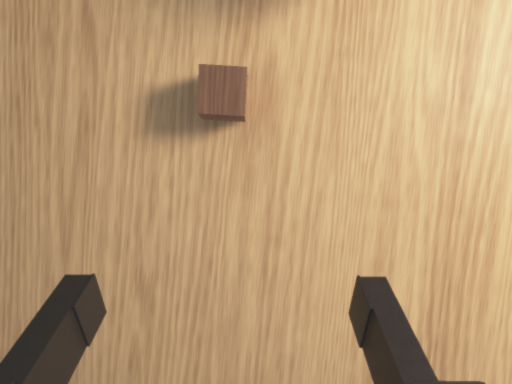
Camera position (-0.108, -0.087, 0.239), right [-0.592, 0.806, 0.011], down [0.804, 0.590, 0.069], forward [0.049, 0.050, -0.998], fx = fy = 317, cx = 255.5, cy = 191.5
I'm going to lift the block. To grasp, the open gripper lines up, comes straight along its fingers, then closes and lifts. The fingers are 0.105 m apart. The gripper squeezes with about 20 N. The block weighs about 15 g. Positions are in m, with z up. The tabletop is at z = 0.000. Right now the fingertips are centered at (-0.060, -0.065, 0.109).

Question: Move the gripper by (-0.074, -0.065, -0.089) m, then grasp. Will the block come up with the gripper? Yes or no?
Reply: Yes

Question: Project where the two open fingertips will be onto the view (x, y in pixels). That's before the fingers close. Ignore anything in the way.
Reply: (145, 100) and (300, 102)

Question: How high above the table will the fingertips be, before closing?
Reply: 0.020 m
